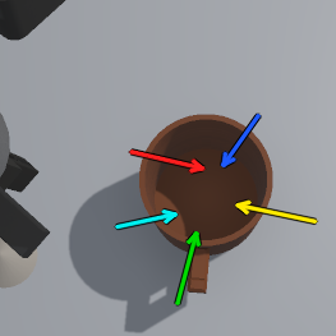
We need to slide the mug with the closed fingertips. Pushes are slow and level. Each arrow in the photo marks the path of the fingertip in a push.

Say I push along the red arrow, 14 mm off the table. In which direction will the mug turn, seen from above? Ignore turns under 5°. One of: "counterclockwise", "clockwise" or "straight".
clockwise
